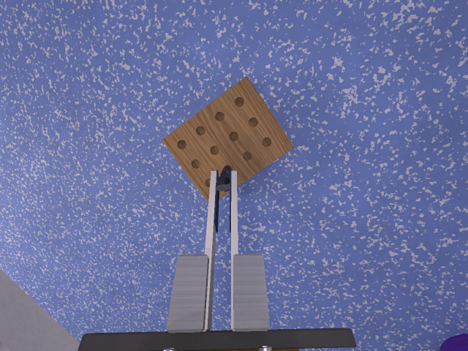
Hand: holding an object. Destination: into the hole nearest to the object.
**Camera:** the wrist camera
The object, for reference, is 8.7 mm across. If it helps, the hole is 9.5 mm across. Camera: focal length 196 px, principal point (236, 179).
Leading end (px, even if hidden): (227, 169)
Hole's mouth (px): (228, 169)
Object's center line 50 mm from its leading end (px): (225, 176)
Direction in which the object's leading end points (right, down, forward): [-0.02, -0.16, 0.99]
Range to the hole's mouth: 20.7 cm
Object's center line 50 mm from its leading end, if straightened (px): (222, 174)
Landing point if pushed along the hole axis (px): (227, 169)
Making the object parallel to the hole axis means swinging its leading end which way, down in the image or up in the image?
Down
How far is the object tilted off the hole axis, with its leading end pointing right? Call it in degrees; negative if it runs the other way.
-2
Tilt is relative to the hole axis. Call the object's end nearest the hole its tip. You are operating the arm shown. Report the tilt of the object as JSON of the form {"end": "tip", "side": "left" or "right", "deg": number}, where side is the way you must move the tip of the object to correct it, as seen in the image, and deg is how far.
{"end": "tip", "side": "right", "deg": 2}
